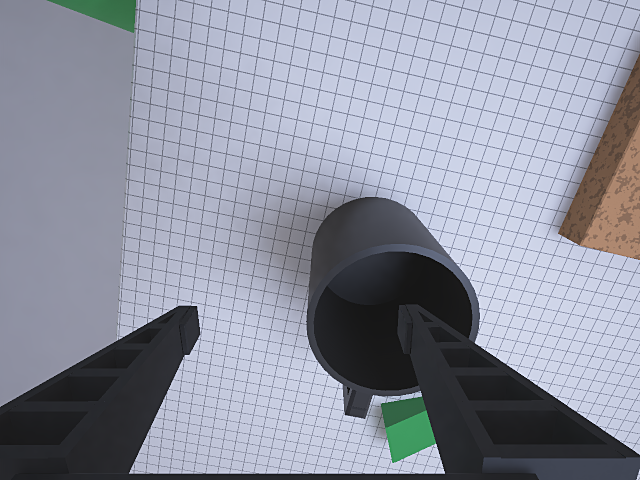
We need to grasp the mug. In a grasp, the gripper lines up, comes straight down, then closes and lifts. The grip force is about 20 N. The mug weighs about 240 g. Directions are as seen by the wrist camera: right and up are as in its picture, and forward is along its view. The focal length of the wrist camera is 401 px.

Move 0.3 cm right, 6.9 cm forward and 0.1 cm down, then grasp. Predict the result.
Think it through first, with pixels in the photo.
Open fingertips: (243, 296) and (379, 295)
Their height above the table: 6.4 cm
Way in: clear.
The fingers overlap it by 3.1 cm from their tips.
Width at the pads: 0.3 cm
Once gripped, the pads press on it head-on.
Weight: about 240 g
Center of mass: (375, 287), 3.8 cm horizontally from the middle of where it's gripped
The pads can hold that.
Answer: It's held firmly, and lifts cleanly.

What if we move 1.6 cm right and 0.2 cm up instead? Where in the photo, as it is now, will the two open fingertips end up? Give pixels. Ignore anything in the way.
(241, 314) and (440, 313)

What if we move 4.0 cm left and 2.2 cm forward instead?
(122, 309) and (295, 309)

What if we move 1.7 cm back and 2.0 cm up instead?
(184, 271) and (407, 270)

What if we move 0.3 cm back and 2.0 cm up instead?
(197, 266) and (399, 265)
